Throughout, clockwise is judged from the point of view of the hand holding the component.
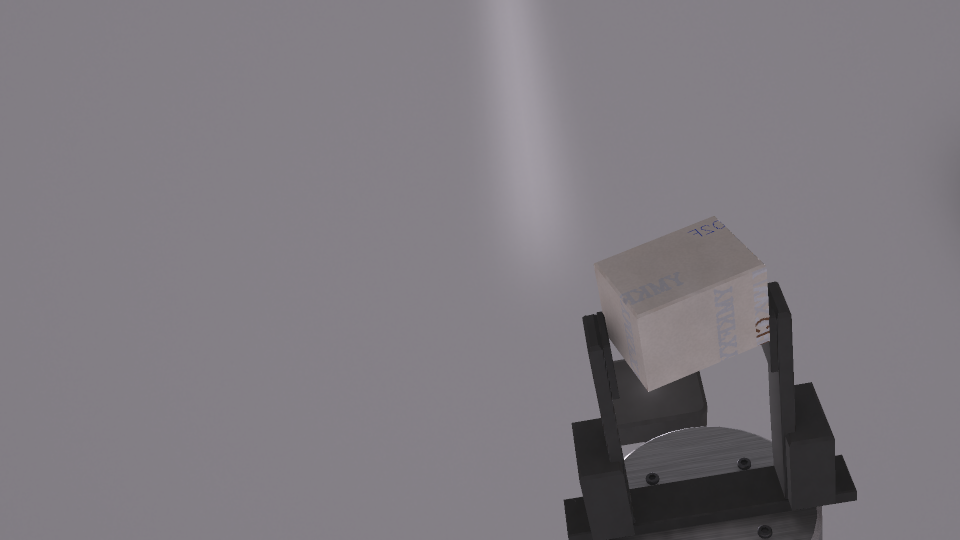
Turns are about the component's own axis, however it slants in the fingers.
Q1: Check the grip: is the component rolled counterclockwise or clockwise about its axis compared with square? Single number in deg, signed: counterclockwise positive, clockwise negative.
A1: -18
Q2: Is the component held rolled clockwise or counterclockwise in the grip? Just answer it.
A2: clockwise
